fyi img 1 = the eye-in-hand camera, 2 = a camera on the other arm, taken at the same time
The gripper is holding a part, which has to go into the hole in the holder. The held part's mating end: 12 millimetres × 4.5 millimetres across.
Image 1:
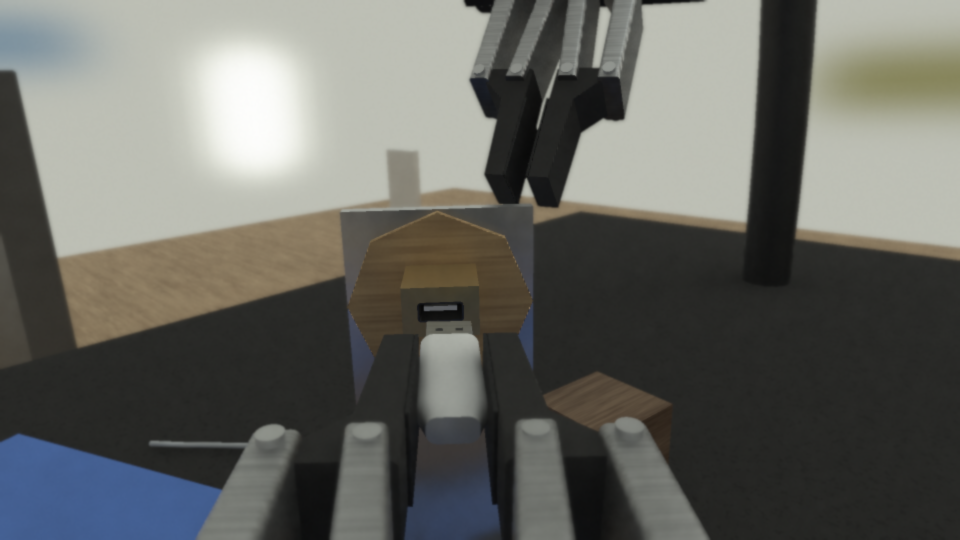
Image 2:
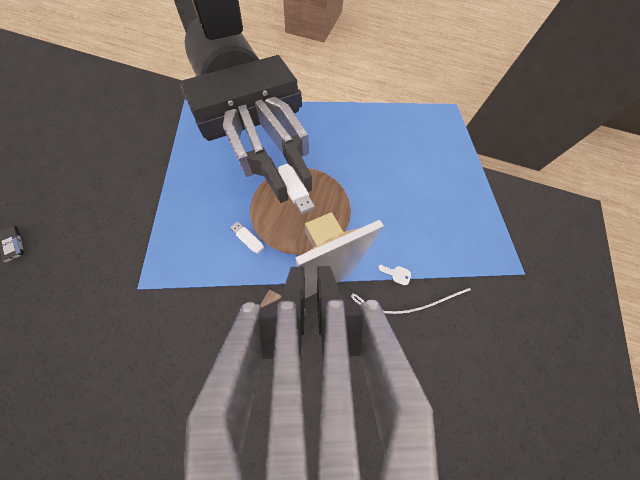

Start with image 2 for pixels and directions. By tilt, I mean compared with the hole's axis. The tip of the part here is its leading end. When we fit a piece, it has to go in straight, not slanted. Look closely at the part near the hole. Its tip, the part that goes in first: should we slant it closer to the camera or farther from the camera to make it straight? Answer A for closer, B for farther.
B
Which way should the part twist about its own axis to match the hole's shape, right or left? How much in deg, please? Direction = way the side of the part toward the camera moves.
Right, 1 deg
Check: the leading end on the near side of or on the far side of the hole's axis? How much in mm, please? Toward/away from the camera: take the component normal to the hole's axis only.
Near side, 0.6 mm
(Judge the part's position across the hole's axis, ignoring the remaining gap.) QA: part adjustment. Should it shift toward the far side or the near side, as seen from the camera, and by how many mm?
Far side, 0.6 mm
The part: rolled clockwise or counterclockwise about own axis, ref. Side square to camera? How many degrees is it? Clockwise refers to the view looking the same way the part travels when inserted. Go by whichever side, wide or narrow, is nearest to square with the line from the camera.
Hard to tell from this view: somewhere between 9 deg clockwise and 22 deg counterclockwise. A closer look or another angle would help.
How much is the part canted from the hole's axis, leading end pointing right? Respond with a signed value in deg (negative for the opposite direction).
1
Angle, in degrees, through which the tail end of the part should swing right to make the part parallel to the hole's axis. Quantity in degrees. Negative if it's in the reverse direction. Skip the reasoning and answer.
1
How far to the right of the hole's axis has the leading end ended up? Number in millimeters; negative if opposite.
-2.3
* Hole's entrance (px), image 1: (440, 312)
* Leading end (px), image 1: (448, 328)
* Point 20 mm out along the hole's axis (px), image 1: (439, 338)
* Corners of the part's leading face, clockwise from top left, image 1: (426, 321), (471, 320), (471, 335), (426, 336)
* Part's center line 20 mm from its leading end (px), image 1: (450, 362)
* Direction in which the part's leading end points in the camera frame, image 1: [-0.06, -0.30, 0.95]
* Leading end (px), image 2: (308, 210)
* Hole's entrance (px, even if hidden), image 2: (318, 222)
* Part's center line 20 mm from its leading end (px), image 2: (297, 192)
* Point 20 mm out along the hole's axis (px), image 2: (307, 202)
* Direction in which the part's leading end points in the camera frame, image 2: [0.47, 0.81, -0.36]
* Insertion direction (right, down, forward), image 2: [0.45, 0.83, -0.33]
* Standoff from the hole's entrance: 13.1 mm
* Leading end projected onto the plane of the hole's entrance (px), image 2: (315, 223)
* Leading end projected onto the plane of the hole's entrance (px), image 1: (448, 311)
